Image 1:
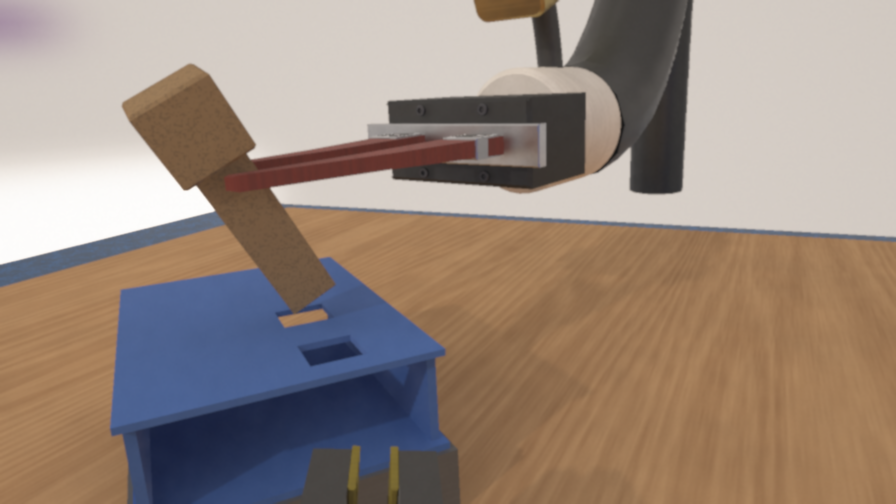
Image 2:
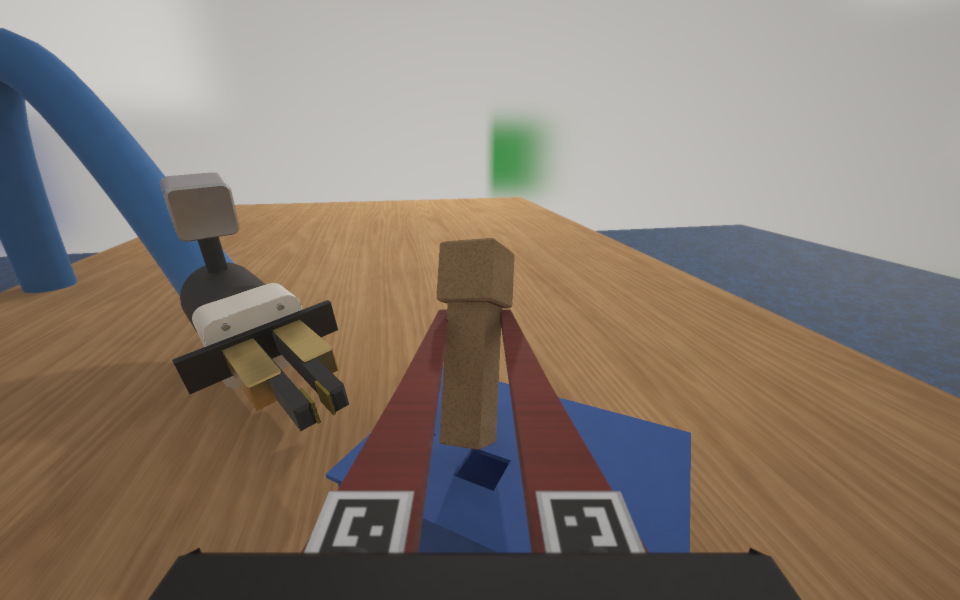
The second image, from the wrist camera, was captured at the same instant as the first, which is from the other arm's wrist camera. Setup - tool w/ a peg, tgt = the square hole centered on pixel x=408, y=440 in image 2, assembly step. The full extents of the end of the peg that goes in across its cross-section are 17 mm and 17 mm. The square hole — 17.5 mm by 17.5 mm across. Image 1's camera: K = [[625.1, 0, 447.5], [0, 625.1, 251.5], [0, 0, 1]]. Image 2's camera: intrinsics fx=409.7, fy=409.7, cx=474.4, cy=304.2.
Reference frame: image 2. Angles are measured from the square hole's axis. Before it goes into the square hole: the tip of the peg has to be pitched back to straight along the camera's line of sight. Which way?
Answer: Away from the lens
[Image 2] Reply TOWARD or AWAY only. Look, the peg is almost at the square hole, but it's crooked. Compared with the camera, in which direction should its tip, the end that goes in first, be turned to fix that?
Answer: AWAY
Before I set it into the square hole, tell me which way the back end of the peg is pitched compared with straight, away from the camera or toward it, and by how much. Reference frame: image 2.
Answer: Away from the camera by 29°
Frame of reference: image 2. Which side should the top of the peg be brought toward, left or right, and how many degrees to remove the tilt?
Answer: Left, 6°
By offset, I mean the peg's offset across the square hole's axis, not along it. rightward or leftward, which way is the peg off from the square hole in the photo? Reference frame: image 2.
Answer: rightward
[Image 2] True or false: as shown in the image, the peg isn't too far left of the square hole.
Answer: True
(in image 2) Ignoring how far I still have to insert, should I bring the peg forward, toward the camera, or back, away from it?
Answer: I should bring it back.
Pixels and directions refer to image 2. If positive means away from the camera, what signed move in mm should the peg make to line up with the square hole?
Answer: +17.3 mm
